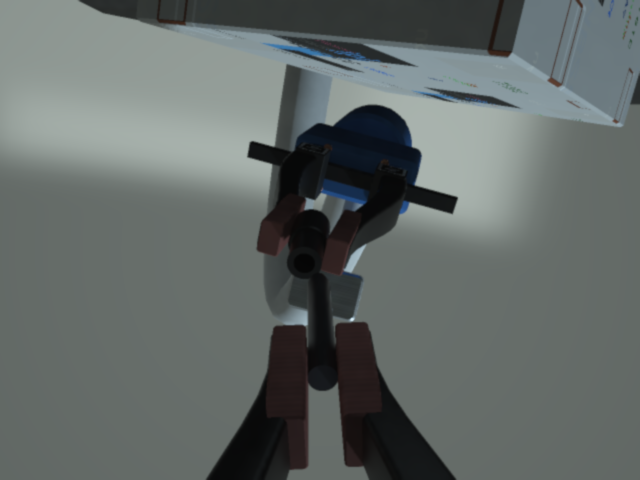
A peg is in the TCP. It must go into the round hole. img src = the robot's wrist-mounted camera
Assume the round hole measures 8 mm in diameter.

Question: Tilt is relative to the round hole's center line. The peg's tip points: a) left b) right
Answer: a

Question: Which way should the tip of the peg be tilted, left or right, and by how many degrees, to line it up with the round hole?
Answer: Right, 4.4 degrees

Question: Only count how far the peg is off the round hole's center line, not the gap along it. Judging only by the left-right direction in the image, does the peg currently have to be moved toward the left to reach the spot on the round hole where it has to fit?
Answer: Yes

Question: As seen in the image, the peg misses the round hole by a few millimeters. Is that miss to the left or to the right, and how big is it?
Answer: To the right, 6 mm

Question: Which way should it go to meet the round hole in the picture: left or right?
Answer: Left
